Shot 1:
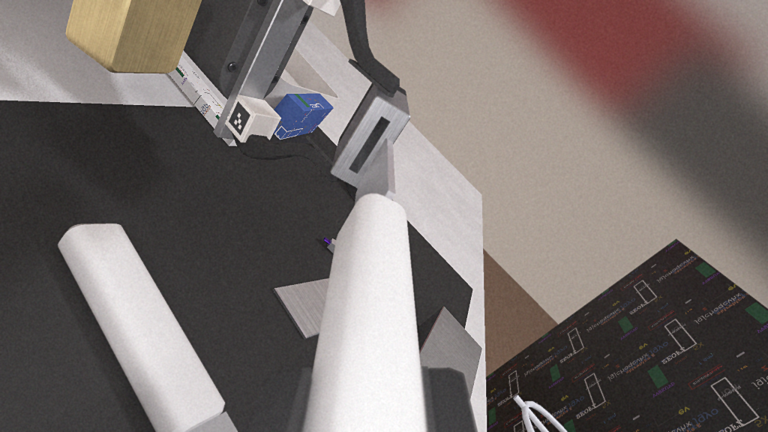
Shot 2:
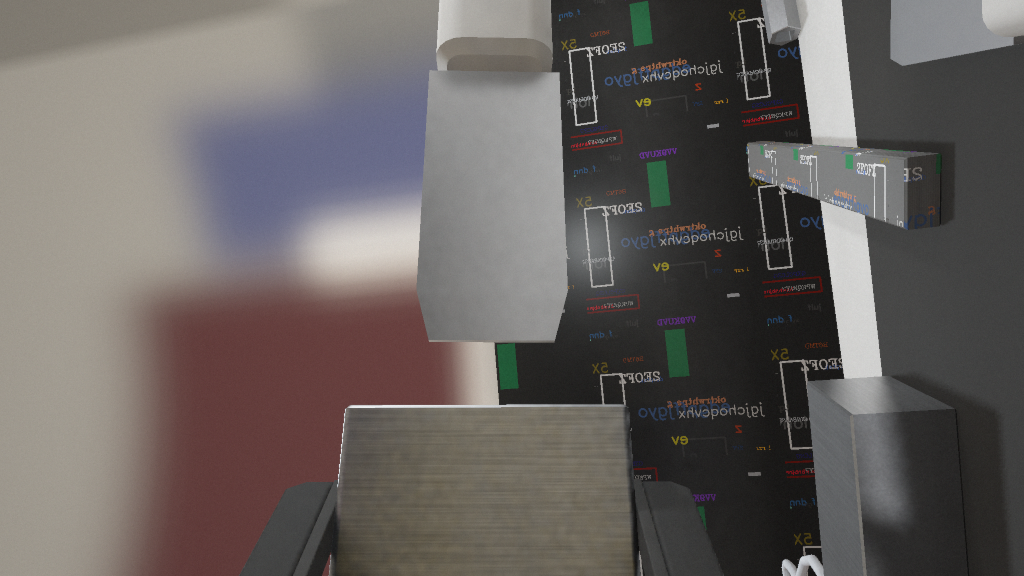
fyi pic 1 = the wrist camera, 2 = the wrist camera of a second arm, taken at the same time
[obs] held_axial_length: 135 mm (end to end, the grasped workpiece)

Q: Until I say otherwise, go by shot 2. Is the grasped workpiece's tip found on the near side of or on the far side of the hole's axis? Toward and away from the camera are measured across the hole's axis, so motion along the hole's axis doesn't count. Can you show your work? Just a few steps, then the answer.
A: Shot 2: tip at (491, 341), hole at (489, 414)
Shot 1: tip at (374, 160), hole at (369, 145)
Let g be the gap along the axis, d the offset away from shot 2's camera, and s the offset to the right in shot 2
s ≈ 0.2 mm
In shot 2 it looks 11.1 mm out along the axis: 0.99 g - 0.17 d = 11.1
In shot 1 it looks 2.5 mm across the axis (right is positive): 0.92 d - 0.39 s = 2.5
Solving: g = 11.7 mm, d = 2.8 mm
So: far side

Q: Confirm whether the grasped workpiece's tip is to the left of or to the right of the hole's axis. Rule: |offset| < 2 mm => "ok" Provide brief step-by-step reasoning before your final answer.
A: Tip at (491, 341), hole at (489, 414)
Gap along the axis ≈ 11.8 mm
Pushed straight in, it lands at (490, 418)
Its miss has a component of 1.6 px right
Scale that way ≈ 6.92 px/mm
Offset = 1.6 / 6.92 = 0.2 mm
So: ok

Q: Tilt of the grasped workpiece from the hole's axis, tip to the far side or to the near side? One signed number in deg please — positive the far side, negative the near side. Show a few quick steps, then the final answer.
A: Tip at (491, 341)
50 mm back along its center line: (494, 79)
If it were straight, that would be at (494, 79)
The difference has a component of 0.3 px to the far side
At about 3.72 px/mm, that's 0.3 / 3.72 = 0.1 mm
Its rear end leans asin(0.1 / 50) = 0° that way
So: 0

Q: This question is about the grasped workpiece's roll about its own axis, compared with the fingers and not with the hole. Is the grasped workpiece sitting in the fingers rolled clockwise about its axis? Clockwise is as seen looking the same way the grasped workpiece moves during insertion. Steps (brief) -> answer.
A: Across its tip, its midline runs from (428, 340) to (554, 341)
Square in the fingers, that would run from (434, 331) to (543, 350)
So it's rolled about 30° clockwise
So: yes

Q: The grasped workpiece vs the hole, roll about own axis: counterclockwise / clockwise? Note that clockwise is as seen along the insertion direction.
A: counterclockwise
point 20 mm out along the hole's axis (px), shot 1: (367, 164)
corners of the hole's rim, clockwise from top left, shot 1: (381, 116), (390, 121), (357, 174), (348, 169)
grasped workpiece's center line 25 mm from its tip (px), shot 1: (373, 187)
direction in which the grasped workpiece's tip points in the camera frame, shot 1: [0.00, -0.47, 0.88]
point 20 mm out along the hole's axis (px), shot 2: (491, 284)
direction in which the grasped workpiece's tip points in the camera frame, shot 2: [0.00, 0.93, -0.37]
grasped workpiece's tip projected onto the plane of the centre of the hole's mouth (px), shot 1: (375, 149)

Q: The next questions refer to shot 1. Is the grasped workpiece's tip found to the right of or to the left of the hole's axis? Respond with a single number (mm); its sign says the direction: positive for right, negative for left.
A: 2.5

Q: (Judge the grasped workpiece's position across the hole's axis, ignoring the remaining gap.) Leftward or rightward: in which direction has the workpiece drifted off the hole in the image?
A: Rightward

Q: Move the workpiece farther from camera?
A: No

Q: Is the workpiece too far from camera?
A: Yes
